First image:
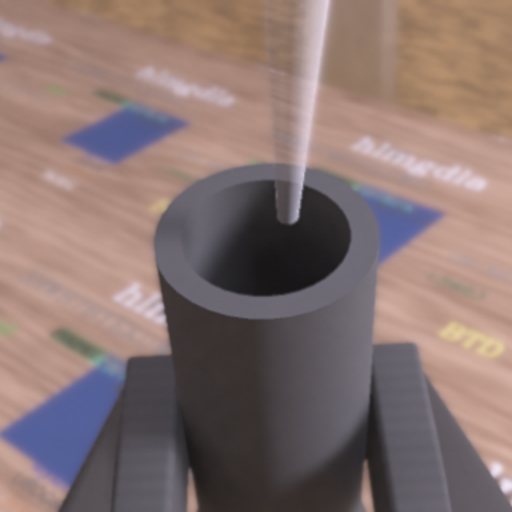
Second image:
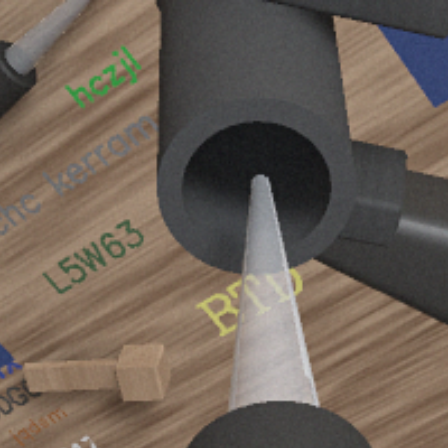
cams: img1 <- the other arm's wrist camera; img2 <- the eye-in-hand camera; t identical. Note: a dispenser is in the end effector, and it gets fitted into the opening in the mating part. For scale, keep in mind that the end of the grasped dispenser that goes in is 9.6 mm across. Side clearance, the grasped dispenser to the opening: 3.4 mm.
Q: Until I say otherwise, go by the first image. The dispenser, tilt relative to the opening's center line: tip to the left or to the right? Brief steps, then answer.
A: Tip at (287, 217)
20 mm back along its center line: (295, 25)
If it were straight, that would be at (282, 28)
The difference has a component of 12.9 px to the right
At about 12.52 px/mm, that's 12.9 / 12.52 = 1.0 mm
Its back end leans asin(1.0 / 20) = 3° that way, so its tip points to the left
Final answer: Left

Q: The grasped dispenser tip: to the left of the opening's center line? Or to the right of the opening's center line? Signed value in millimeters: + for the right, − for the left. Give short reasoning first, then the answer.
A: Tip at (287, 217), opening at (266, 235)
Gap along the axis ≈ 2.1 mm
Pushed straight in, it lands at (288, 233)
Its miss has a component of 22.0 px to the right
Scale that way ≈ 10.34 px/mm
Offset = 22.0 / 10.34 = 2.1 mm
Final answer: 2.1

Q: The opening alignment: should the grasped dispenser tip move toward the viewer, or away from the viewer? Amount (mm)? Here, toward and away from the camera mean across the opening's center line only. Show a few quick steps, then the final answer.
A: The first image: tip at (287, 217), opening at (266, 235)
The second image: tip at (260, 182), opening at (256, 189)
Let g be the gap along the axis, d the offset away from the first image's camera, and s the offset to the right in the first image
s ≈ 2.1 mm
In the first image it looks 1.6 mm out along the axis: 0.73 g + 0.68 d - 0.01 s = 1.6
In the second image it looks 0.5 mm across the axis (right is positive): -0.97 d + 0.24 s = 0.5
Solving: g = 2.2 mm, d = 0.0 mm
Final answer: 0.0 mm

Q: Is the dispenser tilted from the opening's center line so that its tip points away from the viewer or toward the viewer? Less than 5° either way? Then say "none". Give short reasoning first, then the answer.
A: If it were straight, the dispenser would be seen about 48° from end-on
It's seen about 49° from end-on
Its back end leans 49 - 48 = 1° away from the viewer, so its tip points toward the viewer
Final answer: none

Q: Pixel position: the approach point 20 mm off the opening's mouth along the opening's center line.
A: (256, 53)

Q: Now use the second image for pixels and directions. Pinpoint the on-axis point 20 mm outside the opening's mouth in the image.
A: (262, 293)

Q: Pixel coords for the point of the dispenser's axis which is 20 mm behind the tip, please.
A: (265, 277)

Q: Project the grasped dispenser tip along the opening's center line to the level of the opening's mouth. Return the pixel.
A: (259, 172)

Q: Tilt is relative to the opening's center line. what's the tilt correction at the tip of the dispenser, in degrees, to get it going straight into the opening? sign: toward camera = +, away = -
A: +3°

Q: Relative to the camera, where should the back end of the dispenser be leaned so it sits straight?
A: Away from the camera
